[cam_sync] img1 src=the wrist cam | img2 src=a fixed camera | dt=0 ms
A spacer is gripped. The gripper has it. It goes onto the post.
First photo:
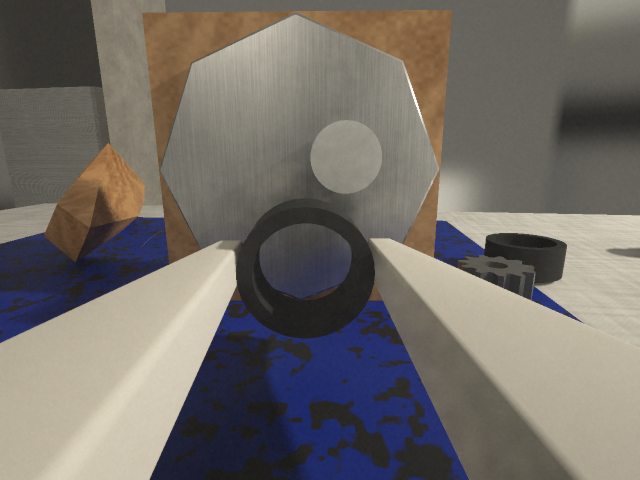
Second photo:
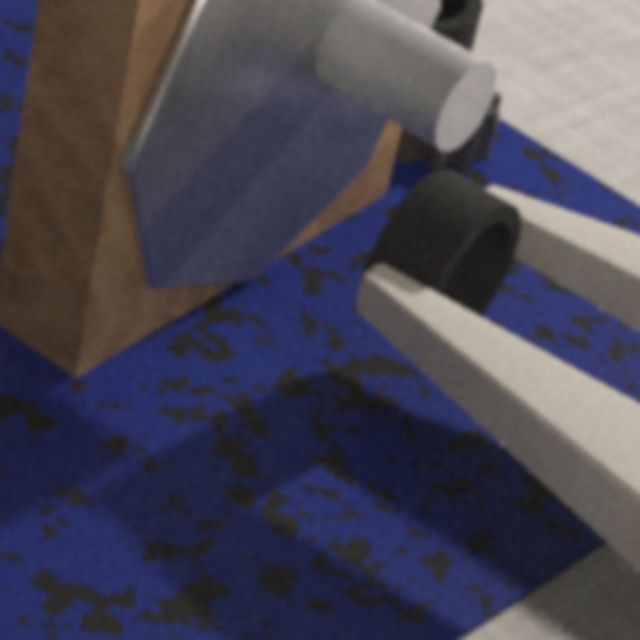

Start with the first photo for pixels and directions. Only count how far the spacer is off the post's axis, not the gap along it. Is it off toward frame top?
No
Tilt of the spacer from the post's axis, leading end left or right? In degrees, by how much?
Left, 3°
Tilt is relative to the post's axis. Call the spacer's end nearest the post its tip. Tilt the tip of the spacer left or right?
Right
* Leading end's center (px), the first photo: (305, 257)
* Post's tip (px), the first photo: (346, 157)
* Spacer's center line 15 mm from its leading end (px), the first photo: (305, 274)
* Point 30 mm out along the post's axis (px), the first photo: (354, 160)
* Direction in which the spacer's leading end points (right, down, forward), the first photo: [-0.04, -0.25, 0.97]
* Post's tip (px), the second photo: (466, 107)
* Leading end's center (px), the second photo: (408, 245)
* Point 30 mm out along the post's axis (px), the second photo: (586, 174)
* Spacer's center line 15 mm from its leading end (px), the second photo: (467, 279)
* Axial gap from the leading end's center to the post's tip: 1.1 mm
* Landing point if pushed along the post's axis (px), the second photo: (404, 242)
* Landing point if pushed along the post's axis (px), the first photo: (305, 256)
